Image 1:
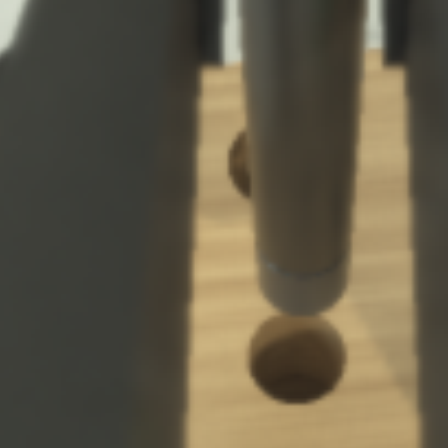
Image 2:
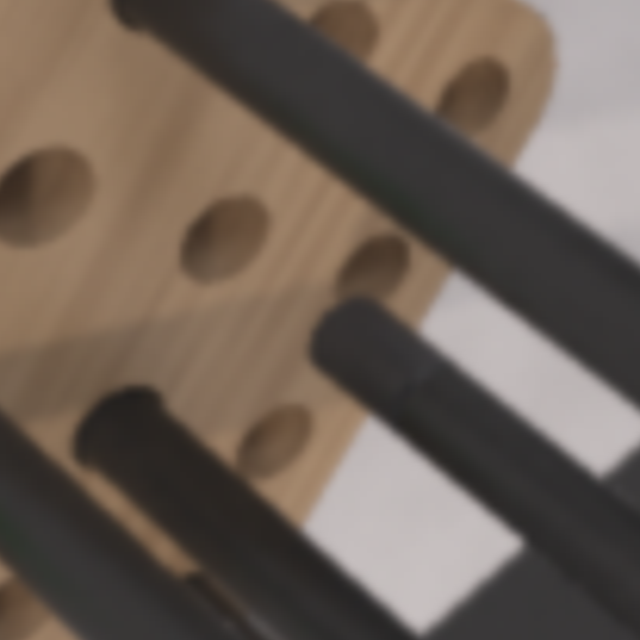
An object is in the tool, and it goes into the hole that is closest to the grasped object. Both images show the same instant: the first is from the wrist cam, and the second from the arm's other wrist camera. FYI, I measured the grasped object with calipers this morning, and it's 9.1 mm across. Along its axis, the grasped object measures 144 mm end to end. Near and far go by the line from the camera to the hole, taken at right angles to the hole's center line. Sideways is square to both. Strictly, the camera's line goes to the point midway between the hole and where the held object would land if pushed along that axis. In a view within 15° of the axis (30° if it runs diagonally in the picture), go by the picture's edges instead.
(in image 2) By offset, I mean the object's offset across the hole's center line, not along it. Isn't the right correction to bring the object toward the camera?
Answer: Yes
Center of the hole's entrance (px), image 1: [296, 357]
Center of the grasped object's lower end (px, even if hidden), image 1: [303, 276]
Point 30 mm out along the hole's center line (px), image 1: [295, 268]
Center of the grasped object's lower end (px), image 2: [339, 328]
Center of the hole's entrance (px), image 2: [225, 239]
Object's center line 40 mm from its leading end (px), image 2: [620, 557]
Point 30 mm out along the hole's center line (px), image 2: [422, 400]
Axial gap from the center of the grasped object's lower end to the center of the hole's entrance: 0.0143 m
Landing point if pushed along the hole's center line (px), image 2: [250, 255]
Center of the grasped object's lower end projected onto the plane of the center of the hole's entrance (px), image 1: [303, 318]
